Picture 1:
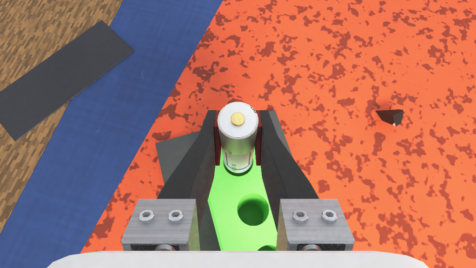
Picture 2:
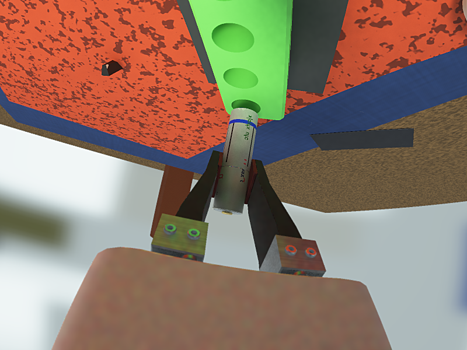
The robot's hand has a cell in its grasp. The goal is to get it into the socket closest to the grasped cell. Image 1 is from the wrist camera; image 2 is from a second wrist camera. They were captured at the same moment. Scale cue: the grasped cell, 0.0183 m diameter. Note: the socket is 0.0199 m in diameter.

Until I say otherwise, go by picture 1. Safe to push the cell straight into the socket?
Yes. It's lined up and straight, so guide it straight in.

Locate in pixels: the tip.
x=238, y=159

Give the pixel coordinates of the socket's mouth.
x=238, y=161

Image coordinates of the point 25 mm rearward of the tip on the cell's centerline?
x=238, y=147

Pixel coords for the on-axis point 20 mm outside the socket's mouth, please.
x=238, y=152

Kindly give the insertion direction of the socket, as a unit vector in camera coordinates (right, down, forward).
[0.00, 0.34, 0.94]

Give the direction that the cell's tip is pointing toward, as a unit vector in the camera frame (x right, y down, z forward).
[0.00, 0.35, 0.94]

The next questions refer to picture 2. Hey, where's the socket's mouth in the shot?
x=245, y=107

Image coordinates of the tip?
x=244, y=114

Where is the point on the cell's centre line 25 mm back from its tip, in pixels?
x=238, y=149

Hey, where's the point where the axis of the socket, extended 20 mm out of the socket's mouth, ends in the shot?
x=241, y=133

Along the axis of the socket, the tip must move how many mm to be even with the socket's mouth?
5.4 mm

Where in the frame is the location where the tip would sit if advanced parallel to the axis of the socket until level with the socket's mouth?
x=246, y=107

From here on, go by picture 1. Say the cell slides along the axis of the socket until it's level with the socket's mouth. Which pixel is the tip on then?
x=238, y=161
